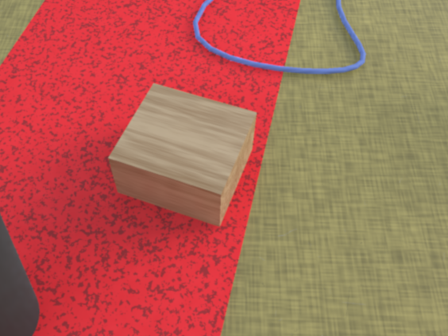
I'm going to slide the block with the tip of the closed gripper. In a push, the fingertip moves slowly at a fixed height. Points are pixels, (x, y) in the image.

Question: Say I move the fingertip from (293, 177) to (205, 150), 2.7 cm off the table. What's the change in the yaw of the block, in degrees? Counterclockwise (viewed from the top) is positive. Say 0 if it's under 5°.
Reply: 0
